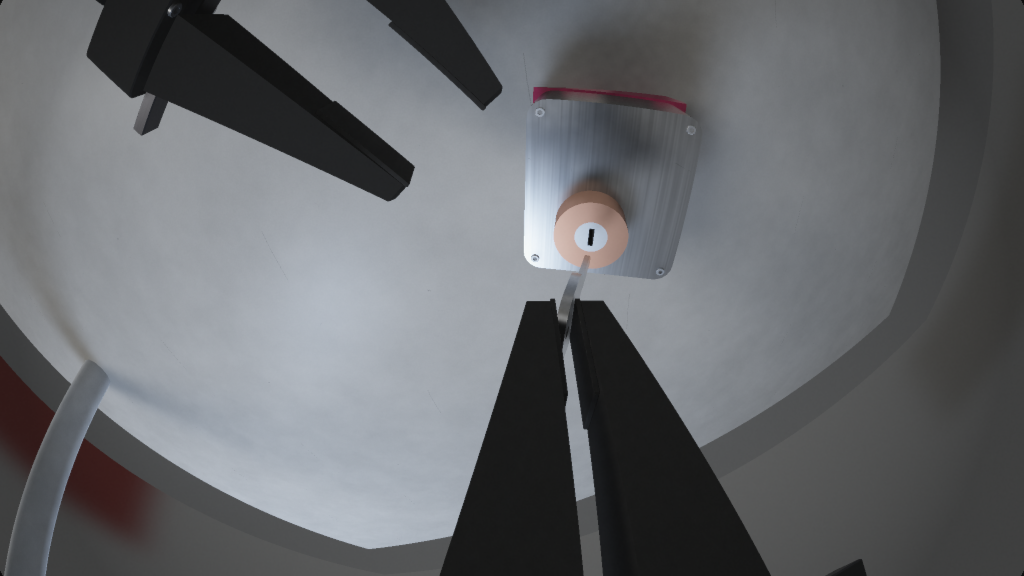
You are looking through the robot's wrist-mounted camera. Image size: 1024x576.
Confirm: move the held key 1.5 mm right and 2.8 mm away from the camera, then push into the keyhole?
Not yet. That move goes the wrong way. Swing the held key's back end 10 deg right, pivoting on its tip. Shift the held key 1.5 mm right and 2.8 mm towards the camera. Then push it straight in.

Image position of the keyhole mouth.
(590, 237)

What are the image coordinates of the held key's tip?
(587, 260)

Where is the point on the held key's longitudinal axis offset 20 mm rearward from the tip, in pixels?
(577, 289)

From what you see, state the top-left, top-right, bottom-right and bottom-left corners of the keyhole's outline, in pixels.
(589, 228), (594, 229), (592, 245), (587, 245)

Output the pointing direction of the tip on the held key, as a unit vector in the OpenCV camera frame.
[0.34, -0.58, 0.74]

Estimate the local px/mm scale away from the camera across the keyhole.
2.1

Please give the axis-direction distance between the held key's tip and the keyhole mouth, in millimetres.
13.1

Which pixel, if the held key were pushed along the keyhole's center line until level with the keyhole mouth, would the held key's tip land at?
(587, 243)

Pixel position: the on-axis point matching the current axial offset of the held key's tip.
(591, 253)
